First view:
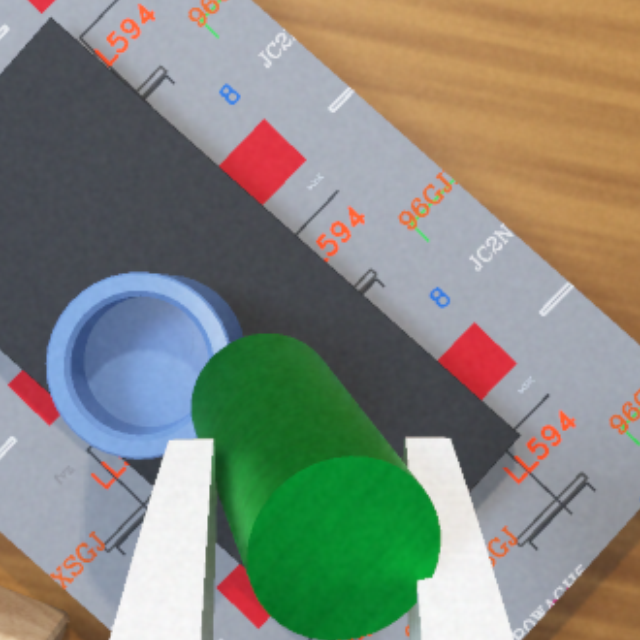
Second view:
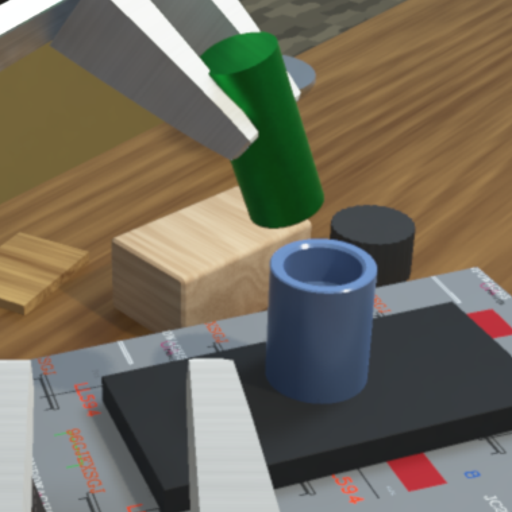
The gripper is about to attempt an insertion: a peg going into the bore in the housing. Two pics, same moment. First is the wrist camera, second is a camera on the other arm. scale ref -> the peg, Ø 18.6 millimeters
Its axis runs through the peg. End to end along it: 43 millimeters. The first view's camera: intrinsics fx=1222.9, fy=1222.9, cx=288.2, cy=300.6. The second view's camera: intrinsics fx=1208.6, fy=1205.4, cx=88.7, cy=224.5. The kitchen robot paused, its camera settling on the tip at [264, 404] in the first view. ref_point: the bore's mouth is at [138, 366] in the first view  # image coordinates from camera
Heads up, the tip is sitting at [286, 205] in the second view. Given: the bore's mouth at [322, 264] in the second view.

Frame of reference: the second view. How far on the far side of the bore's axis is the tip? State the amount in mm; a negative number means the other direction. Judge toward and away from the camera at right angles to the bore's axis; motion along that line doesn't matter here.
-17.1
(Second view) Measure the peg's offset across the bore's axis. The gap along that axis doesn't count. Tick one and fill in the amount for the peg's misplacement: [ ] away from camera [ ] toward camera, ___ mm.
Toward camera, 17.1 mm
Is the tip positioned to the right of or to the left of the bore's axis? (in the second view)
left
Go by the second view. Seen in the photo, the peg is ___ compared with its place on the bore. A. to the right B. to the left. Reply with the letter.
B
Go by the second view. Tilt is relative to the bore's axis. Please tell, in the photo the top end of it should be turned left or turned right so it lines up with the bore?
right
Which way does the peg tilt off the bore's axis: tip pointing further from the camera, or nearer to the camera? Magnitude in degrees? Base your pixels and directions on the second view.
further, 7°
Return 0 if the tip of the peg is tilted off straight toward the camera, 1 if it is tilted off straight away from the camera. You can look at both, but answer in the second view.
1
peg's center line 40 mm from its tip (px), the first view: [338, 538]
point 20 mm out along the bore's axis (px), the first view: [117, 375]
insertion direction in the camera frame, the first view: [0.02, -0.01, 1.00]
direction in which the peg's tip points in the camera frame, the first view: [-0.20, -0.24, 0.95]
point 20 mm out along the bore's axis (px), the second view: [327, 196]
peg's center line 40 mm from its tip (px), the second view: [240, 62]
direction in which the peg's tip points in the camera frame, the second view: [0.34, 0.79, 0.51]
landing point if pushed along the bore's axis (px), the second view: [282, 296]
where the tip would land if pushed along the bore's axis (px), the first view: [270, 387]
